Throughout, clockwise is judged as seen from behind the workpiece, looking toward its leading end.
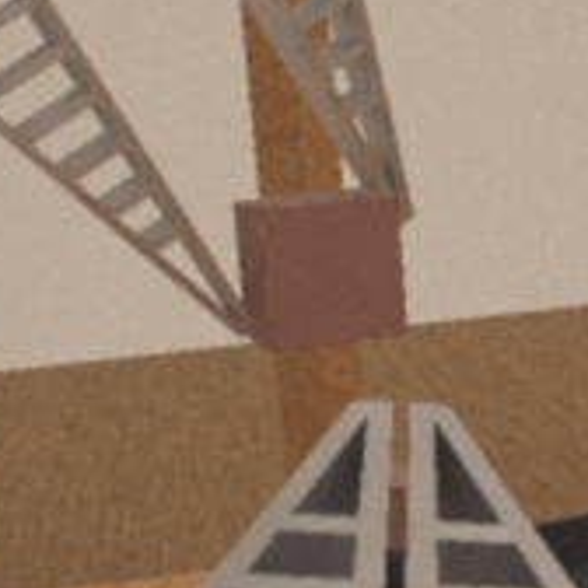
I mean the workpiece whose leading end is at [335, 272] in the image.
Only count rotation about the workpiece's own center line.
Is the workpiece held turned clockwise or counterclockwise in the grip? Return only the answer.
counterclockwise
